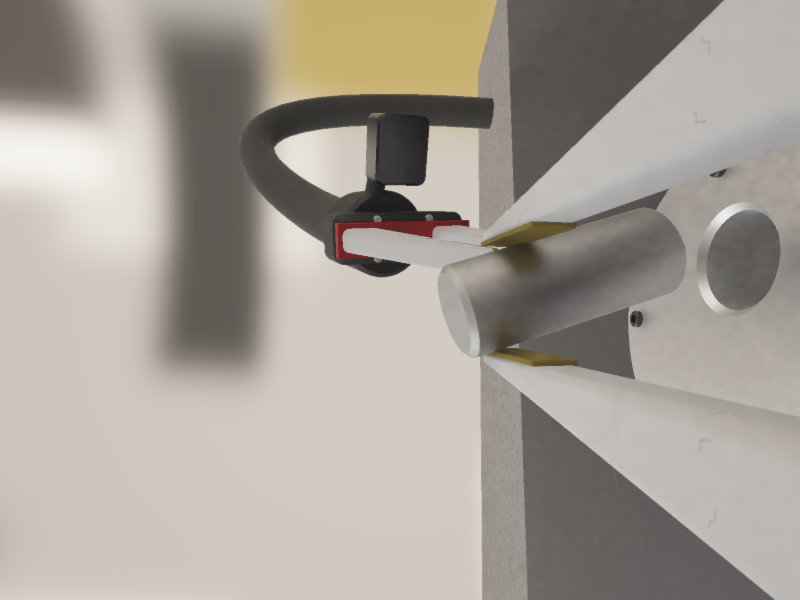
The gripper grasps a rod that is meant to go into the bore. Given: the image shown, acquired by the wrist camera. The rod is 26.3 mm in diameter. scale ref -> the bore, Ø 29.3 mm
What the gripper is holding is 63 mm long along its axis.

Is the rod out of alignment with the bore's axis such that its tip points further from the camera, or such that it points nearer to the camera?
further
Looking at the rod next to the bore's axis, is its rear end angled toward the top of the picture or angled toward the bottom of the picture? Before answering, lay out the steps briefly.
Tip at (655, 250)
50 mm back along its center line: (498, 299)
If it were straight, that would be at (484, 239)
The difference has a component of 57.0 px toward the bottom of the picture
At about 3.55 px/mm, that's 57.0 / 3.55 = 16.1 mm
Its rear end leans asin(16.1 / 50) = 19° that way, so its tip points toward the top of the picture
Answer: down
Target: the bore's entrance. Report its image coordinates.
(733, 259)
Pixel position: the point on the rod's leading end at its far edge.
(629, 251)
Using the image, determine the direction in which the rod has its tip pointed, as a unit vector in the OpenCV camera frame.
[0.95, -0.29, 0.16]
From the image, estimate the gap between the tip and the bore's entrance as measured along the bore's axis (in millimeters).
23.4 mm
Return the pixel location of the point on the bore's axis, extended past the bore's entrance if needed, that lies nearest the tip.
(655, 254)
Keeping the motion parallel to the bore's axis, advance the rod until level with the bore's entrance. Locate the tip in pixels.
(733, 255)
